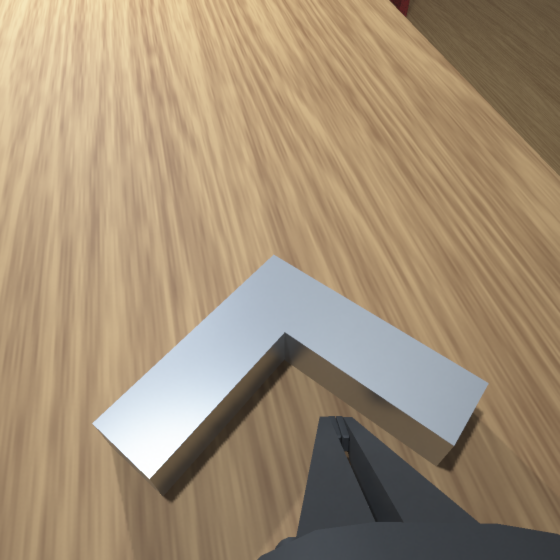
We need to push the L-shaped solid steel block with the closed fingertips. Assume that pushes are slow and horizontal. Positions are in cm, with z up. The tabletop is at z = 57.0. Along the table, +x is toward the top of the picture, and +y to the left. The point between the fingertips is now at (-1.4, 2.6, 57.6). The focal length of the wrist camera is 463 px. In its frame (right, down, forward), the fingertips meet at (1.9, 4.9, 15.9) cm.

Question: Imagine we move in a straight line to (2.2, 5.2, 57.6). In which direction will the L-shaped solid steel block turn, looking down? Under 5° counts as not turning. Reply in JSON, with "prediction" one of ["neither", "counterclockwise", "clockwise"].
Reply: {"prediction": "neither"}

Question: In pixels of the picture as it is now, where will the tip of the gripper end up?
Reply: (261, 332)

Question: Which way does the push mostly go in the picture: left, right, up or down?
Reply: up

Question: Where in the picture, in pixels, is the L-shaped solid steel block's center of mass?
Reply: (288, 365)
